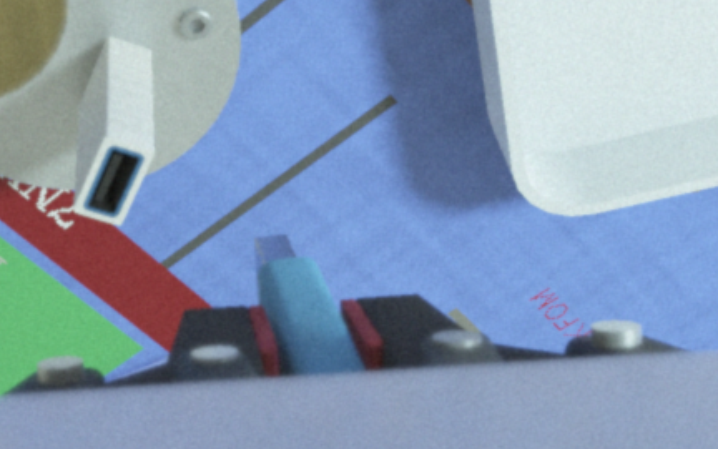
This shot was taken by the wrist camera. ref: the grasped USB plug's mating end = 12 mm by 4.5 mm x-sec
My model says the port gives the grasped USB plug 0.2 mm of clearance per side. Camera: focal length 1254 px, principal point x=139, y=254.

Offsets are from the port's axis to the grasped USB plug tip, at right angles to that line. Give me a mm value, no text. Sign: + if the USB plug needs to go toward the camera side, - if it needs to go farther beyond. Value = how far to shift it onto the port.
-9
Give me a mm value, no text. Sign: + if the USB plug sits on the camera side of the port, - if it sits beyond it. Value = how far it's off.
9
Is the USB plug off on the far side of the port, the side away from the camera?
No
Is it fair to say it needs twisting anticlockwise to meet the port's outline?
No
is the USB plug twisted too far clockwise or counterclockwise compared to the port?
counterclockwise
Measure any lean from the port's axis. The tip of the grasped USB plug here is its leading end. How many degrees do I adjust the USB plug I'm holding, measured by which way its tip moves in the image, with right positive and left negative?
5.2°
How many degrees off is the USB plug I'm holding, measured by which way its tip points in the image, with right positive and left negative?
-5.2°
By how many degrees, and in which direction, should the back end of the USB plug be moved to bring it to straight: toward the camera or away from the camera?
11.1°, away from the camera
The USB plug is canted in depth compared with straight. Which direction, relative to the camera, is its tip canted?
Away from the camera
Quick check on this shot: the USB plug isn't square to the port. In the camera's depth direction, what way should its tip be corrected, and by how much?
Toward the camera, 11.1°
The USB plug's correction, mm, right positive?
-23 mm
